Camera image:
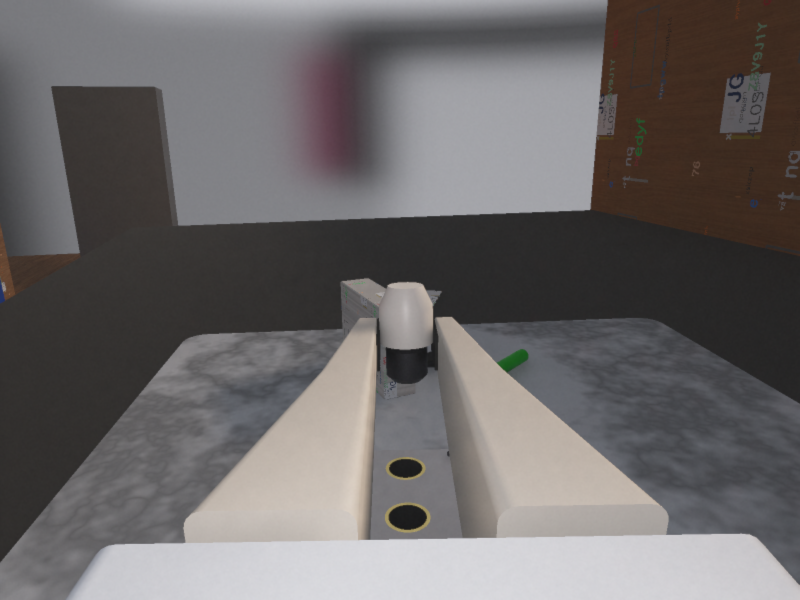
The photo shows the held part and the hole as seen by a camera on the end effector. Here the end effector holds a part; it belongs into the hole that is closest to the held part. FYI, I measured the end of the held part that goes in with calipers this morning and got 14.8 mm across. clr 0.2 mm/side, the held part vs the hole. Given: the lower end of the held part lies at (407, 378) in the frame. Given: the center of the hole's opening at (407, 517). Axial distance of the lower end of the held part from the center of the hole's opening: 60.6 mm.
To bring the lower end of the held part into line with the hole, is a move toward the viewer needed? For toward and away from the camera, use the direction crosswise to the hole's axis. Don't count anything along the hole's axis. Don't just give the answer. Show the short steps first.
Tip at (407, 378), hole at (407, 517)
Gap along the axis ≈ 60.6 mm
Pushed straight in, it lands at (408, 522)
Its miss has a component of 5.4 px toward the viewer
Scale that way ≈ 1.68 px/mm
Offset = 5.4 / 1.68 = 3.2 mm
So: No
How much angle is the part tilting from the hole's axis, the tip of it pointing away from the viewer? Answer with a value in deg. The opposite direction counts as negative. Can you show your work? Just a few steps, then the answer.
Tip at (407, 378)
30 mm back along its center line: (405, 297)
If it were straight, that would be at (406, 298)
The difference has a component of 1.6 px away from the viewer
At about 0.79 px/mm, that's 1.6 / 0.79 = 2.0 mm
Its back end leans asin(2.0 / 30) = 4° that way, so its tip points toward the viewer
So: -4
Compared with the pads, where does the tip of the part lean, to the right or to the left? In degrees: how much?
1 degree right
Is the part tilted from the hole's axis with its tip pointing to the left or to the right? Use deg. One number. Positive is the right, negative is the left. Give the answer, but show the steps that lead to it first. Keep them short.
Tip at (407, 378)
30 mm back along its center line: (405, 297)
If it were straight, that would be at (406, 298)
The difference has a component of 1.0 px to the left
At about 2.89 px/mm, that's 1.0 / 2.89 = 0.3 mm
Its back end leans asin(0.3 / 30) = 1° that way, so its tip points to the right
So: 1
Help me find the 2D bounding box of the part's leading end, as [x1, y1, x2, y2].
[392, 374, 421, 384]
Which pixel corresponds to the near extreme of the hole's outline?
(407, 530)
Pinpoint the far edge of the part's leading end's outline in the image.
(407, 374)
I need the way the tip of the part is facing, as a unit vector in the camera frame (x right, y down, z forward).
[0.02, 0.98, 0.21]
